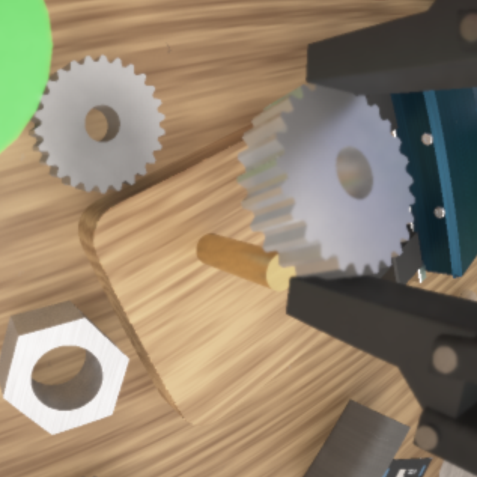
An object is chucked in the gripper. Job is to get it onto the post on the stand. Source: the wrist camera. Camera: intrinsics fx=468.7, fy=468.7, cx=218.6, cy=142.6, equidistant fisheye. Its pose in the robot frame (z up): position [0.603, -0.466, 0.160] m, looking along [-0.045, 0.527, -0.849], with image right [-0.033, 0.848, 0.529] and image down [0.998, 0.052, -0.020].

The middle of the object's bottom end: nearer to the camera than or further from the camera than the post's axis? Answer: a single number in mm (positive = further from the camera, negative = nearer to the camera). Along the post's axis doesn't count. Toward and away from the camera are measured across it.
-11.5
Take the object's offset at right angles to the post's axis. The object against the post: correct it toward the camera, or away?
away
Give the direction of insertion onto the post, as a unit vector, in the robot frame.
[0.00, 0.00, -1.00]
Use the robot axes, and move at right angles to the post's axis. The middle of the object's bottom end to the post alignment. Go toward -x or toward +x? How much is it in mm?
+x, 25.2 mm
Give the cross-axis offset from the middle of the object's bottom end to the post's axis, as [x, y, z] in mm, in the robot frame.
[25.2, 6.3, 0.0]
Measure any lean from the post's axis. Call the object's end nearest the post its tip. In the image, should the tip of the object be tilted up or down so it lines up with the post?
up
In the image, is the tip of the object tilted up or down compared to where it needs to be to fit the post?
down
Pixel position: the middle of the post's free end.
[282, 271]
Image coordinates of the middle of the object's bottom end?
[314, 187]
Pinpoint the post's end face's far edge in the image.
[296, 273]
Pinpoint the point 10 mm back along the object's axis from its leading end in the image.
[344, 176]
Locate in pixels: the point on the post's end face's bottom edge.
[277, 291]
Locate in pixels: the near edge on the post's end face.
[267, 270]
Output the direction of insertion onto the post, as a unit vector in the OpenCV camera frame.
[-0.53, 0.02, 0.85]
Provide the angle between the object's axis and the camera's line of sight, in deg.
46°
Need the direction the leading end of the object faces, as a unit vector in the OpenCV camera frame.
[-0.53, 0.32, 0.79]
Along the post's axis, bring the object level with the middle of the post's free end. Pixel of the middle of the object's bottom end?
[268, 183]
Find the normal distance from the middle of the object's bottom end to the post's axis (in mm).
26.0 mm
